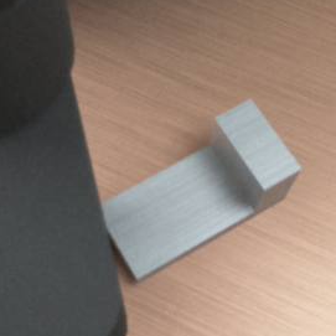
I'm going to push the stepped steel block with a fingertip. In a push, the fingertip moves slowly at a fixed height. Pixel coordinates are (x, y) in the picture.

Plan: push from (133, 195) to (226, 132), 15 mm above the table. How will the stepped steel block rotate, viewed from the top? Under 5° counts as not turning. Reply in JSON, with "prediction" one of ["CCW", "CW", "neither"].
{"prediction": "CW"}
